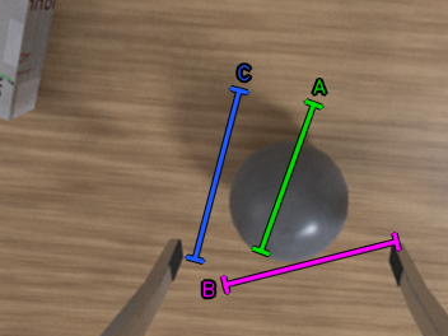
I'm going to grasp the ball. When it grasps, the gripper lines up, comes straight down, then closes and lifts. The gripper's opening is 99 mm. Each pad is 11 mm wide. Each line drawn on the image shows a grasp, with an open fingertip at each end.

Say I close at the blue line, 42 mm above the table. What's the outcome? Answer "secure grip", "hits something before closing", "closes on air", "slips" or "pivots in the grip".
closes on air
